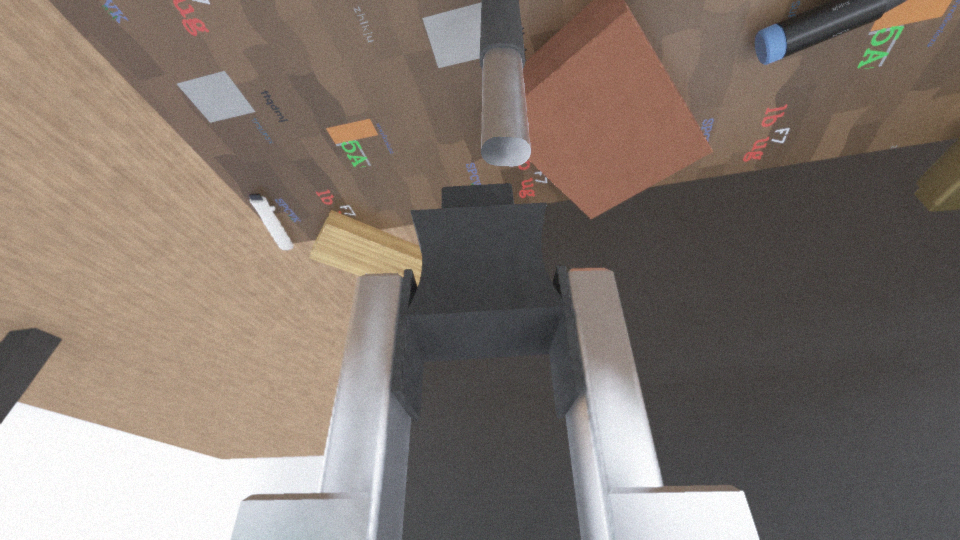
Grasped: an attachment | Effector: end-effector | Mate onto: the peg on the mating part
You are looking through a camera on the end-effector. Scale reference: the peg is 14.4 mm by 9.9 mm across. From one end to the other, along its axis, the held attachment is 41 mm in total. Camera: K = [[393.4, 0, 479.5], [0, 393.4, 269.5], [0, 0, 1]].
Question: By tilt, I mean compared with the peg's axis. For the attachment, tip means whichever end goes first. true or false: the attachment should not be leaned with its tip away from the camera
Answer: false
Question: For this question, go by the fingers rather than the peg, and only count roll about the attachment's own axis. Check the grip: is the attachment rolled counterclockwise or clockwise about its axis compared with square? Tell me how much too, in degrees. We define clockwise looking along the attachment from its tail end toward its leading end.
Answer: 0.0 degrees
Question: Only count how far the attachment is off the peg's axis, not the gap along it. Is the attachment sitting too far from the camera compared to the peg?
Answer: Yes
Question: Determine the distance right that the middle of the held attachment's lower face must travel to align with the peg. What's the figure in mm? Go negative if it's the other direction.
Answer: 8.2
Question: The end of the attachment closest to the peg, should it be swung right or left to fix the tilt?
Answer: It should be swung right.
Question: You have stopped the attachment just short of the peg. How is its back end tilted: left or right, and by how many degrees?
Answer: Right, 4.0°
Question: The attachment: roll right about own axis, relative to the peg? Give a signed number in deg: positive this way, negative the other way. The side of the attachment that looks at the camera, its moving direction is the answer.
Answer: -3.6
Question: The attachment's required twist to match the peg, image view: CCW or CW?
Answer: CW
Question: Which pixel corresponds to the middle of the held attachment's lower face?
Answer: x=477, y=202
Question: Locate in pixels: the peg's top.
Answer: x=505, y=152
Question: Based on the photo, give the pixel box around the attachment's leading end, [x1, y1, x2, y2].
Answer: [440, 182, 511, 221]
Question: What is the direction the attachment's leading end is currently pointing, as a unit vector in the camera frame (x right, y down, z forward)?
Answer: [-0.06, -0.84, 0.54]
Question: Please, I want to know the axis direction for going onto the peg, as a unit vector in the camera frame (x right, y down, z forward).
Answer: [0.02, -0.80, 0.60]
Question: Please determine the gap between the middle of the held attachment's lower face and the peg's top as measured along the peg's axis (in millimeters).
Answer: 12.9 mm
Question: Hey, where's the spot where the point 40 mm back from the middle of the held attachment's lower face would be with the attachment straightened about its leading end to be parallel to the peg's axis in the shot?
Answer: x=473, y=328
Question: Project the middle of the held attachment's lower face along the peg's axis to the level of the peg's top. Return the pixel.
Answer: x=478, y=172
